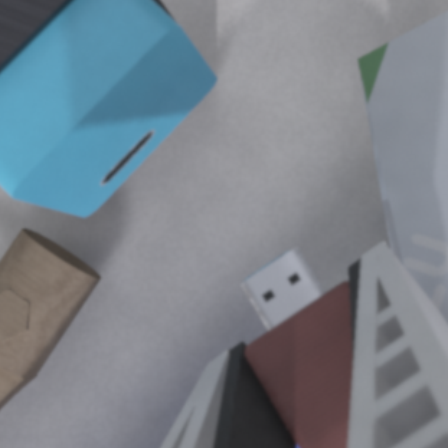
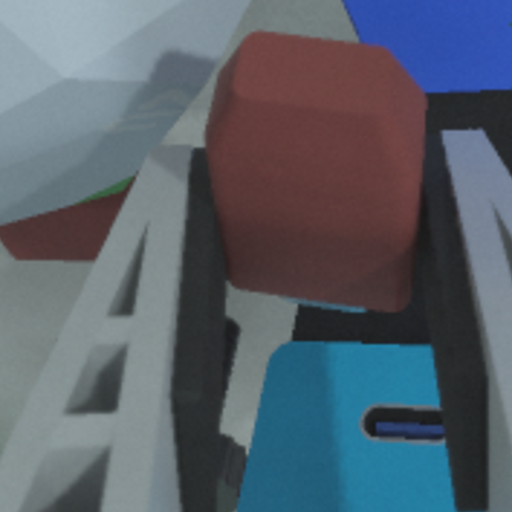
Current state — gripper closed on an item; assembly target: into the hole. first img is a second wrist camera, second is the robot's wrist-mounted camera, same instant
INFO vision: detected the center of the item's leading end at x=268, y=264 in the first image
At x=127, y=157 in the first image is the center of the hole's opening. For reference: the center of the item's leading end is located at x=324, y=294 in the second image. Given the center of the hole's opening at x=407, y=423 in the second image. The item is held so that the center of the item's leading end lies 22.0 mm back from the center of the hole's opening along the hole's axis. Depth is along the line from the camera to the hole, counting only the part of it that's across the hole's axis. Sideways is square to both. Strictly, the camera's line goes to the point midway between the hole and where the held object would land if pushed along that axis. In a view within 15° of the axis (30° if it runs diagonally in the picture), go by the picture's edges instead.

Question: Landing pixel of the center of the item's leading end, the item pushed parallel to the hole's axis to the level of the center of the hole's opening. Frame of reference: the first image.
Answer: x=142, y=143
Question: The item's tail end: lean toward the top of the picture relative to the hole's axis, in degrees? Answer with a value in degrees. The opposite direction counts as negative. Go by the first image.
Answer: -15
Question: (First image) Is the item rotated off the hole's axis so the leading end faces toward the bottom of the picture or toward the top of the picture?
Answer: Up
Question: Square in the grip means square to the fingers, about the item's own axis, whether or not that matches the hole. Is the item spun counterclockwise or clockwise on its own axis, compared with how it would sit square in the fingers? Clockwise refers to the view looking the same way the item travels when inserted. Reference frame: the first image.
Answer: Clockwise
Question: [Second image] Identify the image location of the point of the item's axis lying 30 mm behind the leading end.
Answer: x=315, y=113
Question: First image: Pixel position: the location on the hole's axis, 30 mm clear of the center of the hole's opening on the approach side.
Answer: x=302, y=326
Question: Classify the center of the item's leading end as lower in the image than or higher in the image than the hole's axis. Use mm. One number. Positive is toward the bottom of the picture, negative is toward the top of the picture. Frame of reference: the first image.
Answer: -2.5
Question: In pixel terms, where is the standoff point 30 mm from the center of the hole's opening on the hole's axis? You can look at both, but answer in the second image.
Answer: x=328, y=247
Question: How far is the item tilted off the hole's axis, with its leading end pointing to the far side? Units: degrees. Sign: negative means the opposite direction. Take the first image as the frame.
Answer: 5
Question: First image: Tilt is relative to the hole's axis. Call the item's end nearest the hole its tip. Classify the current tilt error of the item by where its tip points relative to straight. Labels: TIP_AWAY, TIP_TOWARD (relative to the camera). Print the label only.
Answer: TIP_AWAY
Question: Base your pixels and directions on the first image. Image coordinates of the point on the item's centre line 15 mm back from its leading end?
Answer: x=334, y=373
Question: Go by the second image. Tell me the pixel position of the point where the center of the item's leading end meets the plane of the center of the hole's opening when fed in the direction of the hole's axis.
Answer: x=382, y=418
